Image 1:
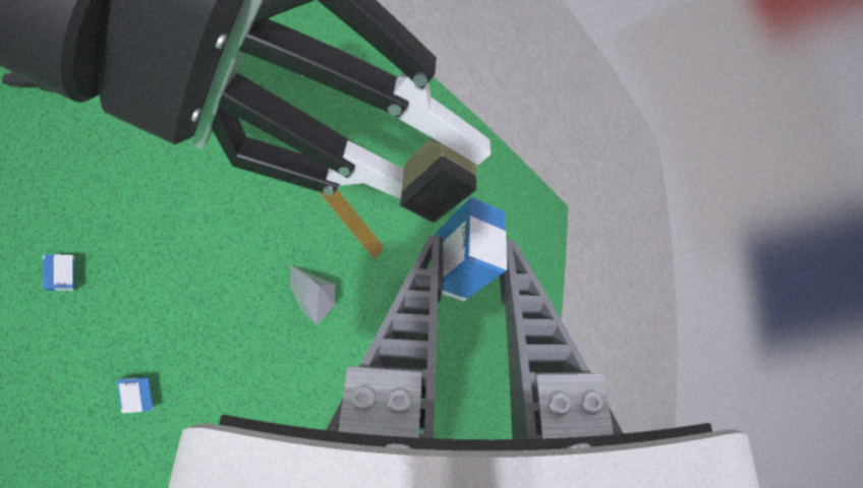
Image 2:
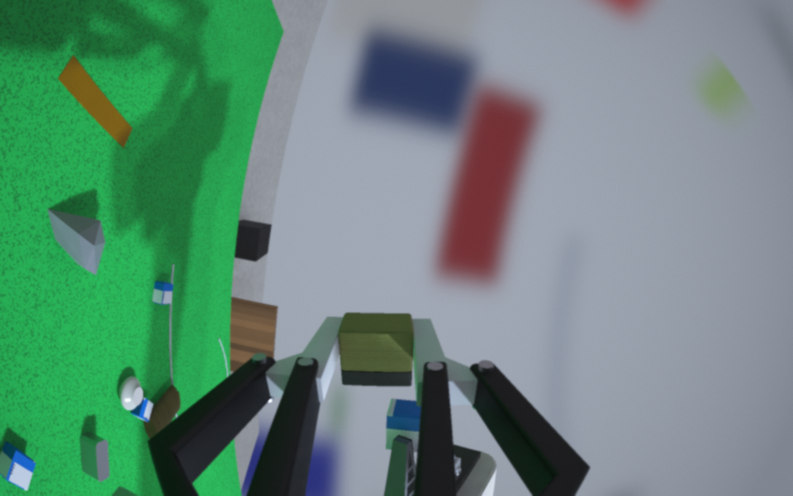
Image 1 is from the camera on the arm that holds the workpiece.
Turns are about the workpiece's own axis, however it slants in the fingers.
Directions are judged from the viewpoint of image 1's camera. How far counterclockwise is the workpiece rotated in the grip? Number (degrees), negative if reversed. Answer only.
-27
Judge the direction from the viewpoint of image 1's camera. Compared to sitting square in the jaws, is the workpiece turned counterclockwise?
no
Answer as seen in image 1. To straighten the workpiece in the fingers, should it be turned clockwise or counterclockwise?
counterclockwise
